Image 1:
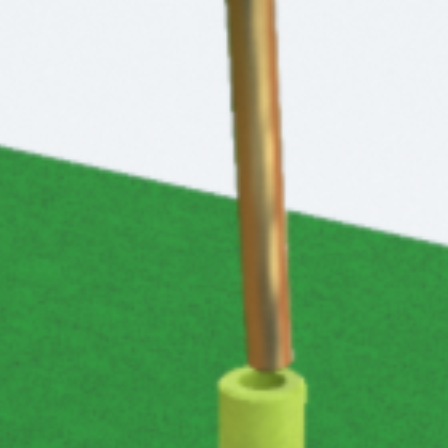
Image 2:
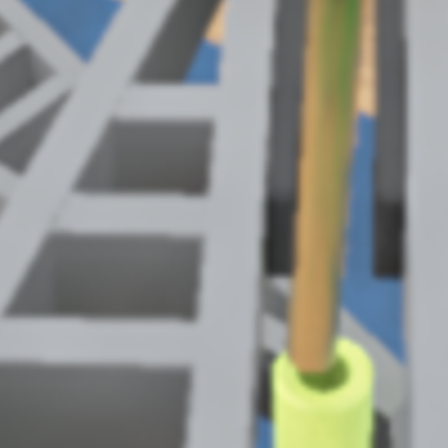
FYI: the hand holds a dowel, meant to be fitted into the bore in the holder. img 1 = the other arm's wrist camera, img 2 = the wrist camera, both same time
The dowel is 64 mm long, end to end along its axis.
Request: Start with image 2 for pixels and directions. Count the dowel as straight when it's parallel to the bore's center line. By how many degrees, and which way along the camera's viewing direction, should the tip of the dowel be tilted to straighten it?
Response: 2° away from the camera
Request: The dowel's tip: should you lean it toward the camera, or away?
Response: away
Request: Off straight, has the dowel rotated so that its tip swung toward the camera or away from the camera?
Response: Toward the camera
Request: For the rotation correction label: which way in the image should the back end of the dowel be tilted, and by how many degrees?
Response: Left, 2°
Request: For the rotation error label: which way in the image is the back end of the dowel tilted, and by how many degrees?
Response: Right, 2°
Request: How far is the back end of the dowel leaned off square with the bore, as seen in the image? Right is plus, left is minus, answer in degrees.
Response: 2°
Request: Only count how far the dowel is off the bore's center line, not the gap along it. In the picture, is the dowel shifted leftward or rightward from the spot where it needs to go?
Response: It's shifted leftward.
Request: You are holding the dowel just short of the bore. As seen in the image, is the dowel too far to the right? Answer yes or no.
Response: No
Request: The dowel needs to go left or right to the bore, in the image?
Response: Right
